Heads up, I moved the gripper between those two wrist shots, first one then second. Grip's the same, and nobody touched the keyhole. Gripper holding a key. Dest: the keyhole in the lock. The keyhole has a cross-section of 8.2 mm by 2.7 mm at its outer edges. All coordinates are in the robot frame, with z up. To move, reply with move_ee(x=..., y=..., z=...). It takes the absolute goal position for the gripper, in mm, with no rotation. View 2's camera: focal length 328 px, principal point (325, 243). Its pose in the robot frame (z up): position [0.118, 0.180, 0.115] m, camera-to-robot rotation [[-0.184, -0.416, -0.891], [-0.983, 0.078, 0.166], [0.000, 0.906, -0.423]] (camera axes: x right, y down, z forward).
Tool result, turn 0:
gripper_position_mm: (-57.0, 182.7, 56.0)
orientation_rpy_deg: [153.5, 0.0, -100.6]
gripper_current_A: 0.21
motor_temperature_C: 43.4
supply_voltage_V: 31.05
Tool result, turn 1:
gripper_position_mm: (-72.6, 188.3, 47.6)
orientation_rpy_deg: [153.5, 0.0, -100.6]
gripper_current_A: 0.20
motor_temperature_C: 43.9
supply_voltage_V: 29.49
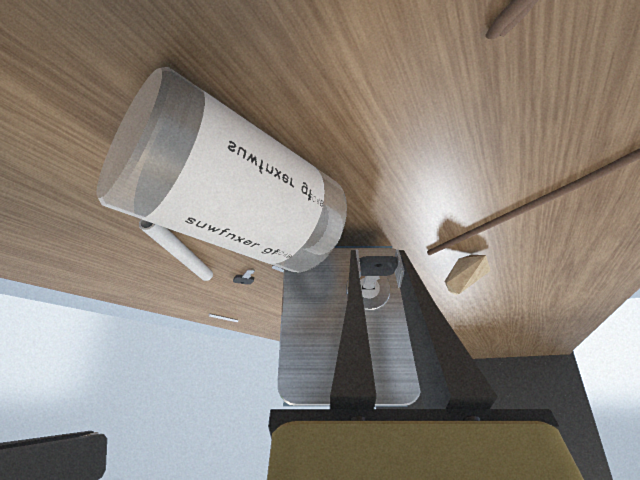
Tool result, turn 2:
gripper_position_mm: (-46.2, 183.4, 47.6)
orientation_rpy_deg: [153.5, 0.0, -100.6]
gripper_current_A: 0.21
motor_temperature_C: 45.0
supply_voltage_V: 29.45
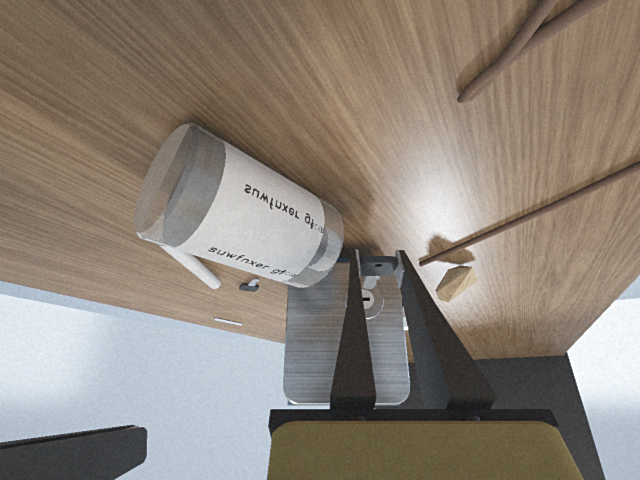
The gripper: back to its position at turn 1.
move_ee(x=-72.6, y=188.3, z=47.6)
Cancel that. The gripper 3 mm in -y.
move_ee(x=-46.2, y=180.4, z=47.6)
